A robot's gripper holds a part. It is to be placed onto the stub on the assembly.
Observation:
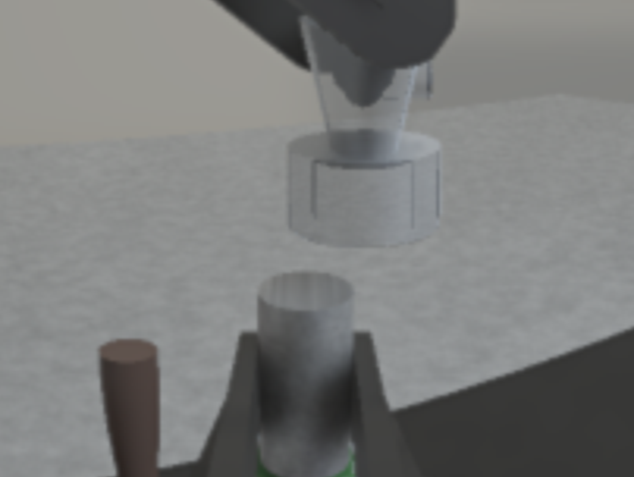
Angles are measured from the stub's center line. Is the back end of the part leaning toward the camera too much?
No
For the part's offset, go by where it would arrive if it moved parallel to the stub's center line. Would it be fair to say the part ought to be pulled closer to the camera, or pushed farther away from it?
pulled
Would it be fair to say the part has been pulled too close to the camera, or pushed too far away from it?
pushed
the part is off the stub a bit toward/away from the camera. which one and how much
away, 6.1 mm
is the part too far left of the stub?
no
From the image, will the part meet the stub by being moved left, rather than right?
Yes
